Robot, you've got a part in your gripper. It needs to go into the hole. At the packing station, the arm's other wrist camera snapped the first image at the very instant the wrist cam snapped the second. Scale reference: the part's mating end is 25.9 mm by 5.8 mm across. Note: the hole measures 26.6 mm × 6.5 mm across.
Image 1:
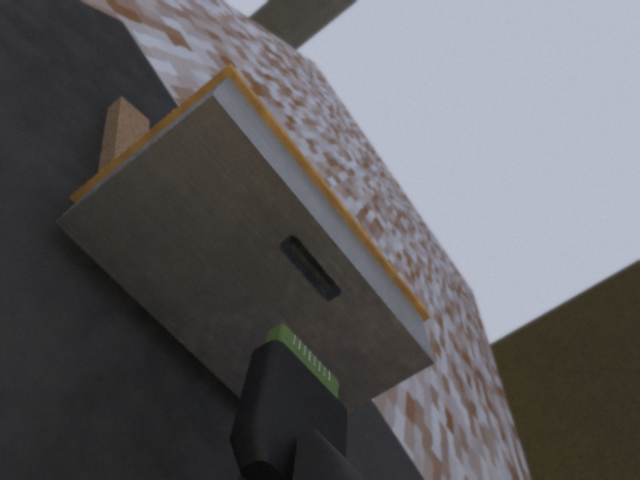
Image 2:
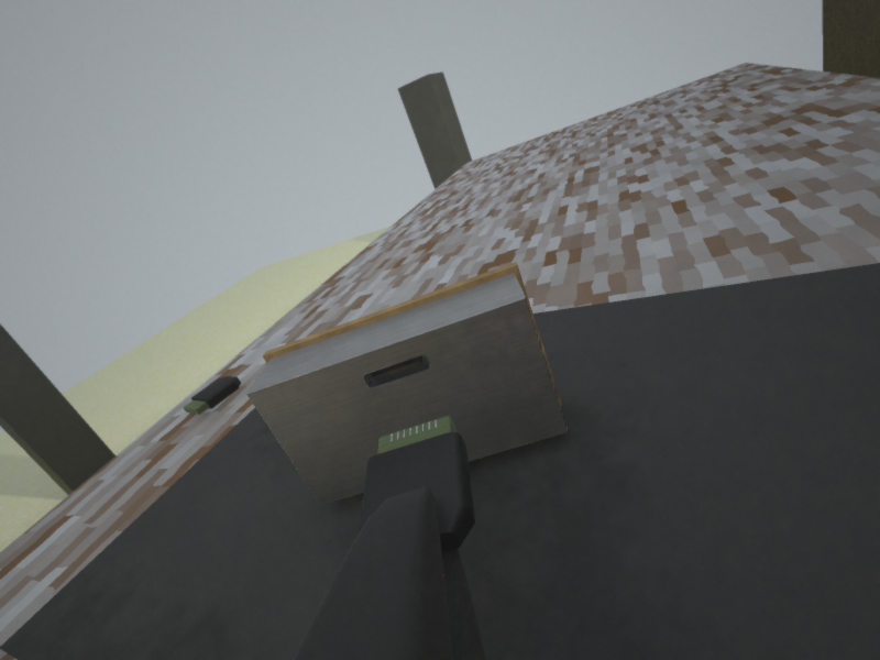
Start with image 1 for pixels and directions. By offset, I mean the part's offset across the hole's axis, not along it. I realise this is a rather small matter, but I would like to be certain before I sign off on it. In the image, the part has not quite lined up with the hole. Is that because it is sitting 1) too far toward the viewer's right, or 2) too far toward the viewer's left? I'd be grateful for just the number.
2

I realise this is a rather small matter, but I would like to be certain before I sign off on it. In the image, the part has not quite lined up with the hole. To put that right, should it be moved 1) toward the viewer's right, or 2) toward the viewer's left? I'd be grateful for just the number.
1

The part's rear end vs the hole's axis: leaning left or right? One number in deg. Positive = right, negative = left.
-4.2

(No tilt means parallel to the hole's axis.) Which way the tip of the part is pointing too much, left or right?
It points too much to the right.

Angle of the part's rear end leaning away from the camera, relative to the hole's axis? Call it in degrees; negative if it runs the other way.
3.5

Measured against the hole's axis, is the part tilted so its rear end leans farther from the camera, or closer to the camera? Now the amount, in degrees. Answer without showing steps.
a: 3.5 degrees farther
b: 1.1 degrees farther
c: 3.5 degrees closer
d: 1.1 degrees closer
a

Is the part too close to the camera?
No.

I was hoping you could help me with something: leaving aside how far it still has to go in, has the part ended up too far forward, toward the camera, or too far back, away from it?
back

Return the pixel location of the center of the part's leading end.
(304, 357)

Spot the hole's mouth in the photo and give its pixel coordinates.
(311, 269)

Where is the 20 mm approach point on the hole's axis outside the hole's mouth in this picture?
(310, 302)

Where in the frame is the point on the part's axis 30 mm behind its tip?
(292, 444)

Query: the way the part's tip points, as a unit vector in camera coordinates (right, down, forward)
[0.07, -0.48, 0.87]

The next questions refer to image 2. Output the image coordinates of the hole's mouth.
(396, 371)

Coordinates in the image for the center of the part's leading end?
(416, 432)

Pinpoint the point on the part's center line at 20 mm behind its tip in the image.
(416, 478)

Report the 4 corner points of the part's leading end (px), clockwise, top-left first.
(377, 437), (450, 414), (456, 426), (385, 448)

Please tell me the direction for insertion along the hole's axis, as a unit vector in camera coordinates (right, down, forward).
[-0.01, -0.43, 0.90]

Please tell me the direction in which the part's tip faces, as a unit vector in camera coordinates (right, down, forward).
[-0.04, -0.51, 0.86]

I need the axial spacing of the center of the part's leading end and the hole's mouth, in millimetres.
32.1 mm

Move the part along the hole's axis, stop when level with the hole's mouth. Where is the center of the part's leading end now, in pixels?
(420, 381)

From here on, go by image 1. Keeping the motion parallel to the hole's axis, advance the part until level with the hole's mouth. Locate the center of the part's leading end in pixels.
(306, 296)

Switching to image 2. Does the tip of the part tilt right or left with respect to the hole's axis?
left

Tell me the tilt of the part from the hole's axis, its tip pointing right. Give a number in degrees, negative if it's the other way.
-2.6

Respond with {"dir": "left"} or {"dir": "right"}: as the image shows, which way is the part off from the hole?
{"dir": "right"}

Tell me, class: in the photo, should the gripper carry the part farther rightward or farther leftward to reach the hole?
It should carry it farther leftward.
